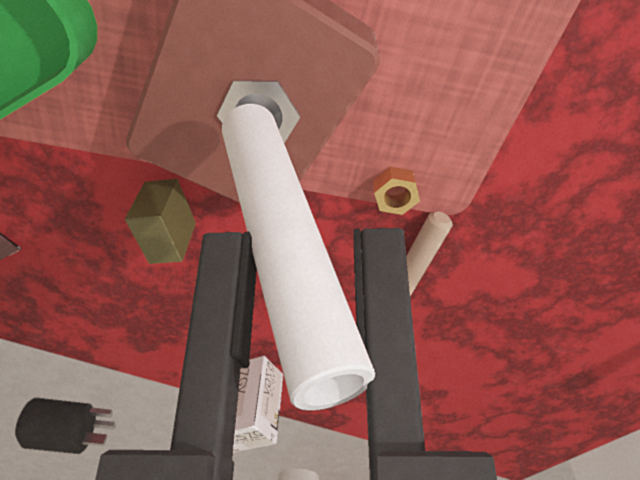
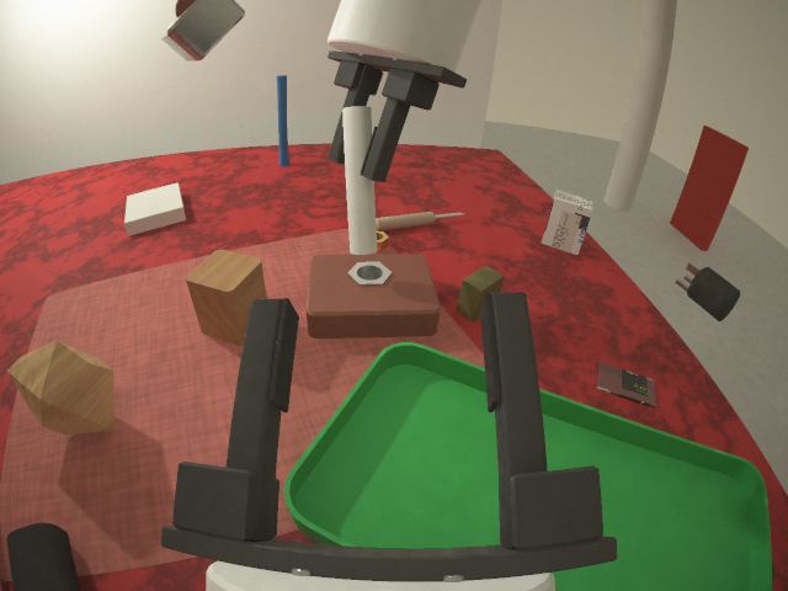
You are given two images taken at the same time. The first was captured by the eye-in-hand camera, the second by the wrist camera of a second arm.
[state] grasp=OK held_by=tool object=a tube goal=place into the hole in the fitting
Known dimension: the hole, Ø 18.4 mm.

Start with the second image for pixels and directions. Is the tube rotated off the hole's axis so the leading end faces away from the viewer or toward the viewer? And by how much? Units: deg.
Toward, 18°
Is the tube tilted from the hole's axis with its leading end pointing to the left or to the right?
Right
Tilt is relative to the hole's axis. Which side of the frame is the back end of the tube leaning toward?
Left
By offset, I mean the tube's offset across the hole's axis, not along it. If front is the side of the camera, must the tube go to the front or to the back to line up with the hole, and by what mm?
To the back, 3.7 mm.
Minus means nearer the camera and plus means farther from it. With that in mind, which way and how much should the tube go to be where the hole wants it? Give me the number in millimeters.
+3.7 mm
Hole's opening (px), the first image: (258, 116)
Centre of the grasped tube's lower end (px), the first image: (248, 127)
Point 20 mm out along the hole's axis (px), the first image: (251, 144)
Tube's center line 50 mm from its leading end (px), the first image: (282, 233)
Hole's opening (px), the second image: (369, 272)
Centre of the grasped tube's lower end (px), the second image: (363, 251)
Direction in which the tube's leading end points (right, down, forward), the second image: [0.03, 0.94, 0.35]
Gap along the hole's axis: 19.5 mm
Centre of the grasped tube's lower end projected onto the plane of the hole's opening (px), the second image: (362, 275)
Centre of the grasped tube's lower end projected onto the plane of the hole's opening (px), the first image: (256, 101)
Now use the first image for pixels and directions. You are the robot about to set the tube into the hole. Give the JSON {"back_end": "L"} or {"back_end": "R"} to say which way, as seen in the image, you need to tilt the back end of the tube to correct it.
{"back_end": "L"}
